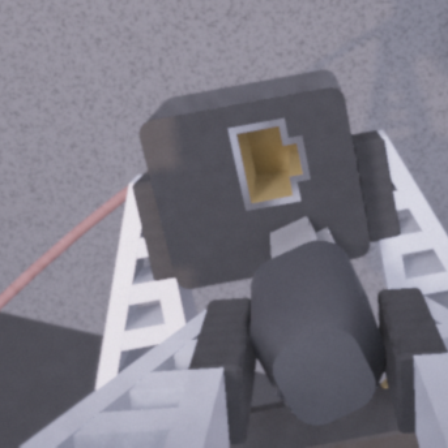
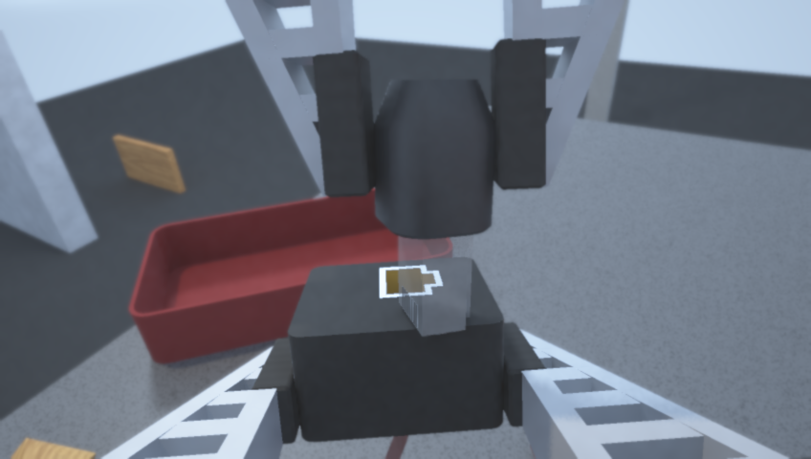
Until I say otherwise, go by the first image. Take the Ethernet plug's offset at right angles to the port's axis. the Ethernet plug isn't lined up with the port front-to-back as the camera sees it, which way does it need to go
forward, toward the camera

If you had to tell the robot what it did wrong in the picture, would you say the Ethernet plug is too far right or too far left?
I'd say it's too far right.

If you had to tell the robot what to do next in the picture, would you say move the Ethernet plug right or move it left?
I'd say move it left.

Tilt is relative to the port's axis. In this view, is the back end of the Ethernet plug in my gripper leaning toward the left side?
No

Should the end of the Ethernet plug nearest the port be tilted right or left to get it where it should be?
right

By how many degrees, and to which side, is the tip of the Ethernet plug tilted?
3° to the left

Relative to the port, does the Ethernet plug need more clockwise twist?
Yes.

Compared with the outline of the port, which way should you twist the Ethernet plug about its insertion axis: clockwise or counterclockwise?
Twist it clockwise.

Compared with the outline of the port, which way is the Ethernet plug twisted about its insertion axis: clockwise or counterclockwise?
It's twisted counterclockwise.
